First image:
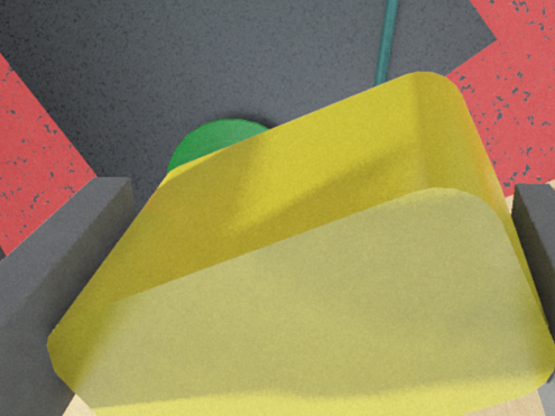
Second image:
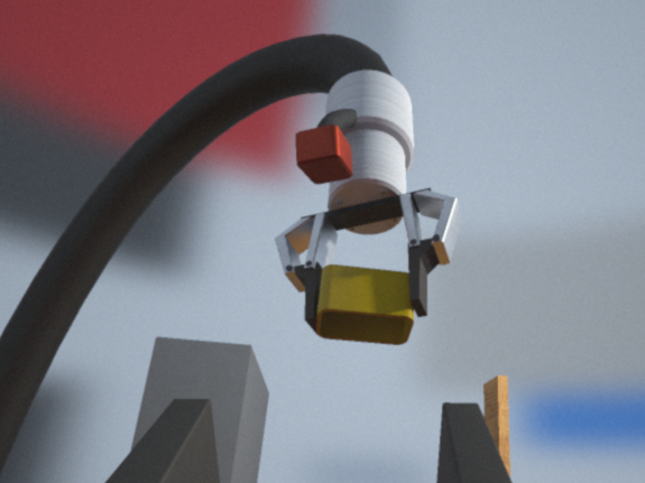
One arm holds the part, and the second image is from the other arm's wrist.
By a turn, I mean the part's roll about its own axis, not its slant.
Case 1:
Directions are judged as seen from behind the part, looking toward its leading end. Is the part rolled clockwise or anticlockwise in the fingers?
Anticlockwise
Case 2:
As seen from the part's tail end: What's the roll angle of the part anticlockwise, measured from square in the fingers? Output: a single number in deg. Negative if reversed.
25.5
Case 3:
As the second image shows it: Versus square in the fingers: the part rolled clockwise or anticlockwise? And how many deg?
25.5° clockwise
